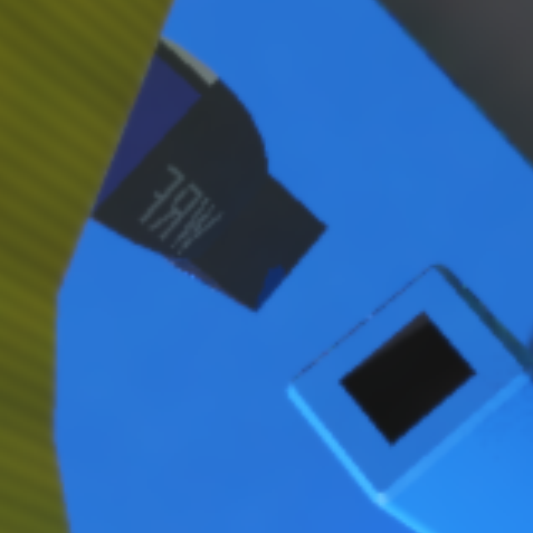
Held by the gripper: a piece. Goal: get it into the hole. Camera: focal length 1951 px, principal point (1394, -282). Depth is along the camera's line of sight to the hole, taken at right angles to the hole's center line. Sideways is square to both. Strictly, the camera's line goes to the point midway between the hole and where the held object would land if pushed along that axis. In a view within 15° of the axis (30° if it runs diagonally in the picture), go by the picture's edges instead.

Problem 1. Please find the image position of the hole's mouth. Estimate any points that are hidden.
(407, 377)

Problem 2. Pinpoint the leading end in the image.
(257, 250)

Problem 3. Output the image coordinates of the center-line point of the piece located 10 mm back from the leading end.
(141, 152)

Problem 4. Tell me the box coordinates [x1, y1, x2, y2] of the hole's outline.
[337, 310, 477, 446]

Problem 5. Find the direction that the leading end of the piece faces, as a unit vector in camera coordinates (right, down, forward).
[-0.02, 0.60, 0.80]

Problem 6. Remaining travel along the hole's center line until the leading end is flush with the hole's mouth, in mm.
16.1 mm

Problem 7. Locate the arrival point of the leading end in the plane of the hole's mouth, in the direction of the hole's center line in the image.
(403, 374)

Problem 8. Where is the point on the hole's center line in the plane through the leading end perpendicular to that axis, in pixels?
(261, 253)

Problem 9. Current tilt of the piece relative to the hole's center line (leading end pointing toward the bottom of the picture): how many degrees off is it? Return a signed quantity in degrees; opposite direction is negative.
0

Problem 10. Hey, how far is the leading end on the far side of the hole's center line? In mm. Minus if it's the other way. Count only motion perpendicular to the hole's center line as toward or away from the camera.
0.3

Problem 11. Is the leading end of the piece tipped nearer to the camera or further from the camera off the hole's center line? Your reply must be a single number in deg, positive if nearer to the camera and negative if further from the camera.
0

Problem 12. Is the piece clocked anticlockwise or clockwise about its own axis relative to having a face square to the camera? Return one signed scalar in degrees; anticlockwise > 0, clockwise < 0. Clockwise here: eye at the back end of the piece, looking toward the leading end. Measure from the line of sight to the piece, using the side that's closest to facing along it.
8

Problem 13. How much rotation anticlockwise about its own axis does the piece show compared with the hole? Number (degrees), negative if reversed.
16

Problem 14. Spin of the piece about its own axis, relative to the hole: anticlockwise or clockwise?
anticlockwise
